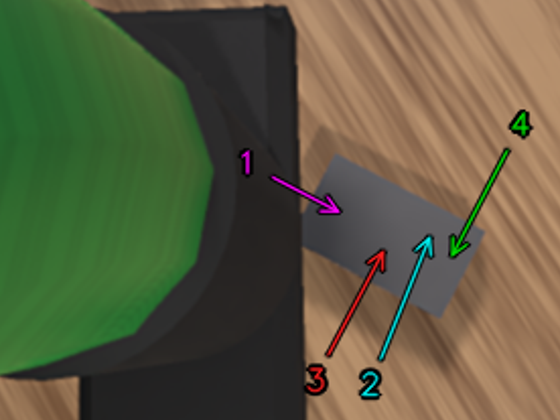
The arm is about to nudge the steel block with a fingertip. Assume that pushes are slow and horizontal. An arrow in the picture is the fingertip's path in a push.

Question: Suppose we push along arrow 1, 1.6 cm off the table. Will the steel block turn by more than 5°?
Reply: No
